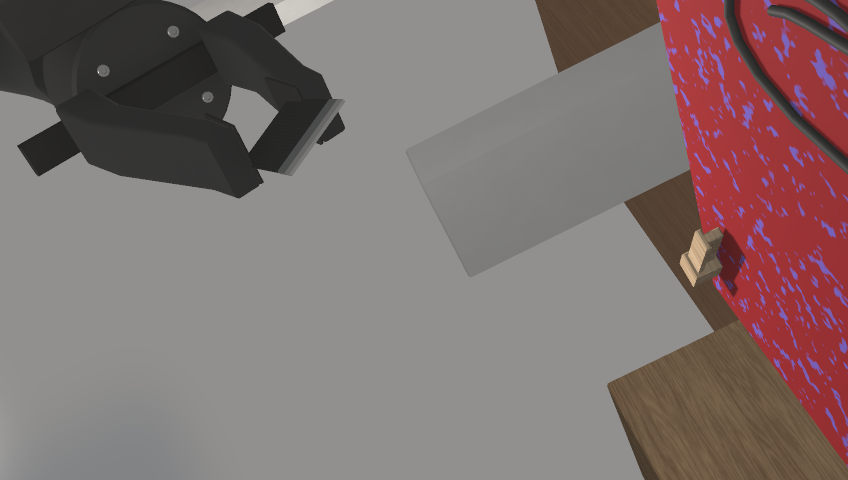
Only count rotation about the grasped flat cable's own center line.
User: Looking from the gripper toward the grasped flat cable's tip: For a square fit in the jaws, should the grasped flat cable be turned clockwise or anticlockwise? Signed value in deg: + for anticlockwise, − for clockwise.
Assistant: 22
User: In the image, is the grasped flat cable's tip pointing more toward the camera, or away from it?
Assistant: Toward
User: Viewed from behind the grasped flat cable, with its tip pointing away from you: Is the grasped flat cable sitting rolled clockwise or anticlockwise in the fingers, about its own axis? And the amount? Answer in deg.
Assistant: Clockwise, 22°
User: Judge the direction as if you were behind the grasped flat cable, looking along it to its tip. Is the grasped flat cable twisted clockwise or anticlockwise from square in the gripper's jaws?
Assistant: Clockwise
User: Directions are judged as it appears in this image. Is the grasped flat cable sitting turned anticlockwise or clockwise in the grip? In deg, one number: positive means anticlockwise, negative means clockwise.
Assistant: 22
